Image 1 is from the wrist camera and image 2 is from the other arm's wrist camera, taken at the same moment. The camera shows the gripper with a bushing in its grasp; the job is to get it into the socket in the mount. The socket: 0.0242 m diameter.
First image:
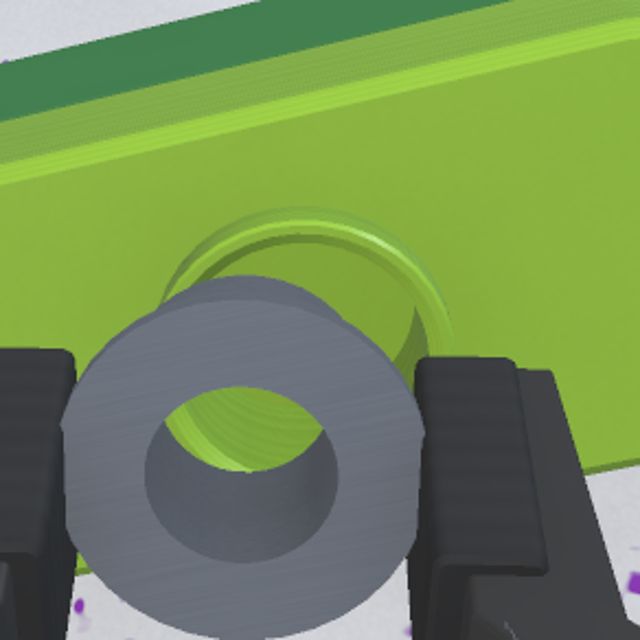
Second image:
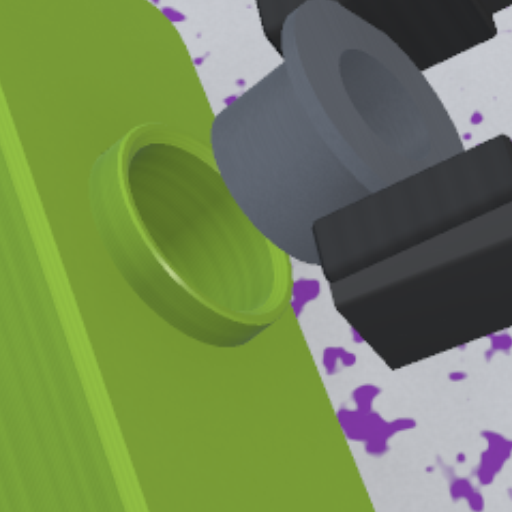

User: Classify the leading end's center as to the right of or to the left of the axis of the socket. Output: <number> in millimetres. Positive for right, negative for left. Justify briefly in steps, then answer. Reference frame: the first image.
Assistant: Leading end at [245, 393], socket at [302, 369]
Gap along the axis ≈ 13.1 mm
Pushed straight in, it lands at [247, 341]
Its miss has a component of 54.5 px left
Scale that way ≈ 10.61 px/mm
Offset = 54.5 / 10.61 = 5.1 mm
=> -5.1

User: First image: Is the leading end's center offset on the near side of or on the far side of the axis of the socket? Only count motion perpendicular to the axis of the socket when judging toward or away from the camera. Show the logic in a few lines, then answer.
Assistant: The first image: leading end at [245, 393], socket at [302, 369]
The second image: leading end at [278, 185], socket at [210, 220]
Let g be the gap along the axis, d the offset away from the first image's camera, and s the offset to the right in the first image
s ≈ -5.1 mm
In the first image it looks 1.9 mm out along the axis: 0.36 g + 0.93 d + 0.04 s = 1.9
In the second image it looks 8.7 mm out along the axis: 0.87 g + 0.35 d + 0.35 s = 8.7
Solving: g = 13.2 mm, d = -2.8 mm
=> near side
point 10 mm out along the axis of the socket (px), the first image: [303, 409]
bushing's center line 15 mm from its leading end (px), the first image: [241, 466]
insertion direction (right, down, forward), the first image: [0.06, -0.34, 0.94]
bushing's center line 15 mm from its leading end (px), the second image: [372, 113]
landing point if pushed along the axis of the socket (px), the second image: [200, 246]

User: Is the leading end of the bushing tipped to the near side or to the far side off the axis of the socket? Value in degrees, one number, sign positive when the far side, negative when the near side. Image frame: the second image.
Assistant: -1

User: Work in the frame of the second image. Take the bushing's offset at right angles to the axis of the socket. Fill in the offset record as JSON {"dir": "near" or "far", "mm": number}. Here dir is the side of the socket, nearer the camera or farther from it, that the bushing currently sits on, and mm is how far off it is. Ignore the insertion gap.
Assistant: {"dir": "near", "mm": 5.6}

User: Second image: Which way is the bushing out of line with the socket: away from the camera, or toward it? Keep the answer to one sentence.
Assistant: It is out of line toward the camera.
